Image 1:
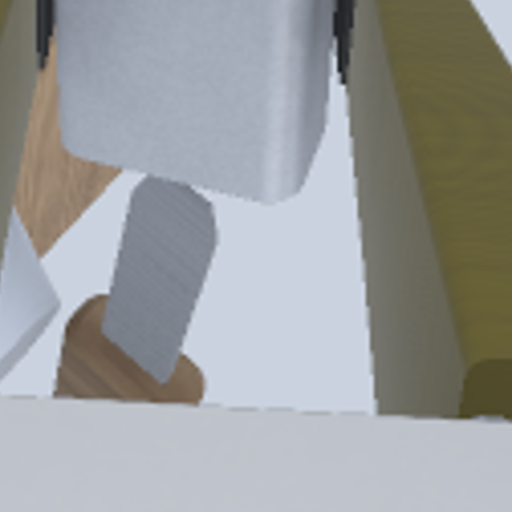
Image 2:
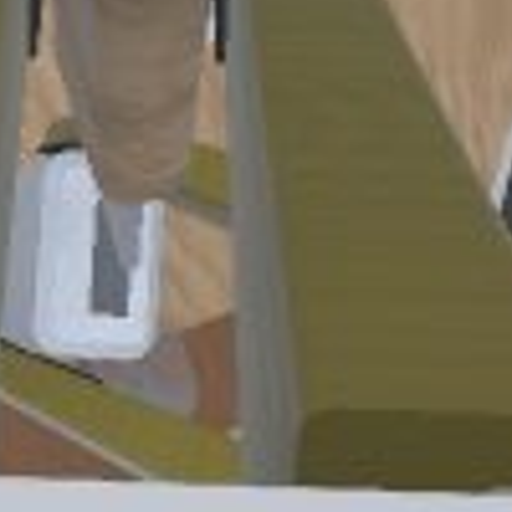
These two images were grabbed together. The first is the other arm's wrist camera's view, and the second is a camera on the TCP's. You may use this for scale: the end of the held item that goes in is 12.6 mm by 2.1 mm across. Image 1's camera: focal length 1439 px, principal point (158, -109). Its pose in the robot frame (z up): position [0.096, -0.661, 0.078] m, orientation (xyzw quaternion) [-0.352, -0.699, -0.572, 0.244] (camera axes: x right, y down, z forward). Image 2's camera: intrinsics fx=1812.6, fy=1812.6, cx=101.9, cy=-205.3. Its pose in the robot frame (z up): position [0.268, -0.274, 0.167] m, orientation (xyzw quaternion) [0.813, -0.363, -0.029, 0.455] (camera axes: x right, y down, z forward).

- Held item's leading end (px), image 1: (183, 185)
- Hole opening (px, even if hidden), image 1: (194, 150)
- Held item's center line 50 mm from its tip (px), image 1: (139, 340)
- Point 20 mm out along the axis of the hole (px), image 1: (192, 269)
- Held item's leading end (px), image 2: (118, 243)
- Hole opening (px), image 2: (111, 258)
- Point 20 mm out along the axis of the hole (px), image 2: (150, 255)
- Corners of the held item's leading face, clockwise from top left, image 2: (106, 217), (113, 215), (130, 270), (123, 272)
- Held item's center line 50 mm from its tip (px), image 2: (120, 128)
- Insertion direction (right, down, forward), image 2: [-0.26, 0.26, 0.93]
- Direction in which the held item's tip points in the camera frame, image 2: [0.00, 0.49, 0.87]
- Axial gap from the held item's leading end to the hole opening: 7.3 mm
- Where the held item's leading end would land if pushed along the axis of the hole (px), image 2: (104, 245)
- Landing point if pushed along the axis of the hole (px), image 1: (183, 140)
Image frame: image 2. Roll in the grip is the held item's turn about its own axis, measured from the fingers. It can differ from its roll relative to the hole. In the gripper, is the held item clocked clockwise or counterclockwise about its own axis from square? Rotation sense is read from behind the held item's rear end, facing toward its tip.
Counterclockwise
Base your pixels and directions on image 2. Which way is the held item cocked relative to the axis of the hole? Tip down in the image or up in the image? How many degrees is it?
Down, 15°
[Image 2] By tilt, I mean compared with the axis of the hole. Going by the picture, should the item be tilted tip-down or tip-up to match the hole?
tip-up
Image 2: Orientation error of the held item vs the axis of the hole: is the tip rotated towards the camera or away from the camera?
Away
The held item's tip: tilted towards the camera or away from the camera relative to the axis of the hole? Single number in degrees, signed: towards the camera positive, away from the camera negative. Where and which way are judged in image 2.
-14
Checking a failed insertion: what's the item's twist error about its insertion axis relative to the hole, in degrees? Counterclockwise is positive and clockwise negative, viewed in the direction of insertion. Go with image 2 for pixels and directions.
19°
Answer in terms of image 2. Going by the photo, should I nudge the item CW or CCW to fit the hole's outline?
Nudge it 19° CW.
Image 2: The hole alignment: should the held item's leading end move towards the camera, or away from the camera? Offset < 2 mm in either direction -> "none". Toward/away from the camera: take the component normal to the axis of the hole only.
none
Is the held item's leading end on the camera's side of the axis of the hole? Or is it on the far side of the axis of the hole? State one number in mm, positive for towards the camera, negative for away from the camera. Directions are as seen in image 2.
0.9
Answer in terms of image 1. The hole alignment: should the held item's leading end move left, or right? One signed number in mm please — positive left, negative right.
-1.4
